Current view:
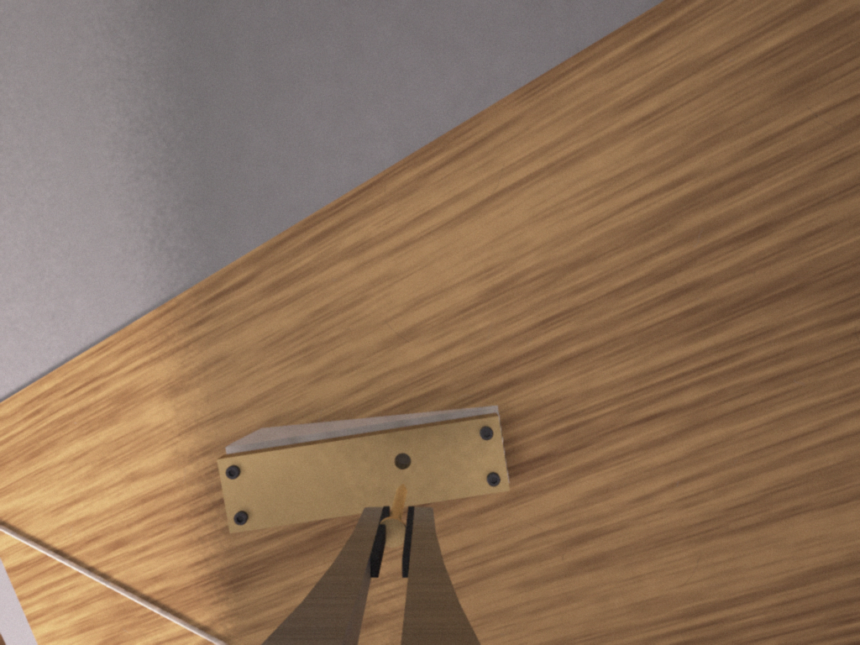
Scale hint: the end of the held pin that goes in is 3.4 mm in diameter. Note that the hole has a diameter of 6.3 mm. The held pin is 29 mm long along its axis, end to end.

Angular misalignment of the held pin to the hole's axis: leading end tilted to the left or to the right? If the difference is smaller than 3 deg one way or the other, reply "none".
none
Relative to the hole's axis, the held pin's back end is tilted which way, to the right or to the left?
left
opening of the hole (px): (402, 461)
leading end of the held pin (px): (403, 484)
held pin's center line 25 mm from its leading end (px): (393, 524)
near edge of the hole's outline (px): (404, 453)
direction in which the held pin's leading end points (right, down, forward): [0.04, -0.03, 1.00]
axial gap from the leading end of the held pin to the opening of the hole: 21 mm
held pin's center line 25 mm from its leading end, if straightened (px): (397, 524)
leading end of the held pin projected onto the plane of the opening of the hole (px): (407, 460)
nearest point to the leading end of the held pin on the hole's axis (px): (398, 485)
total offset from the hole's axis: 2 mm
